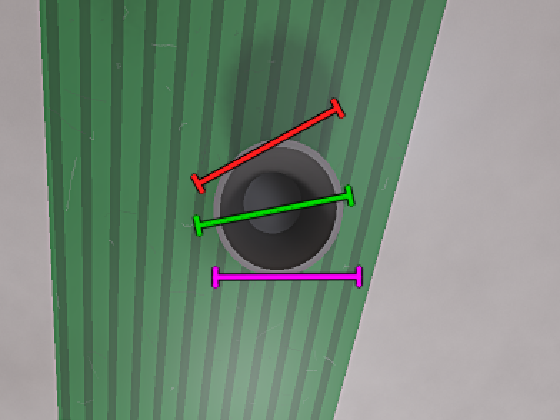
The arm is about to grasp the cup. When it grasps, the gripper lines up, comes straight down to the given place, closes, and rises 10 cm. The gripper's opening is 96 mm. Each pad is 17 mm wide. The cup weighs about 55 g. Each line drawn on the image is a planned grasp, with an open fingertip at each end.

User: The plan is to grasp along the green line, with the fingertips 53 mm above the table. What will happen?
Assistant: It's held firmly, and lifts cleanly.
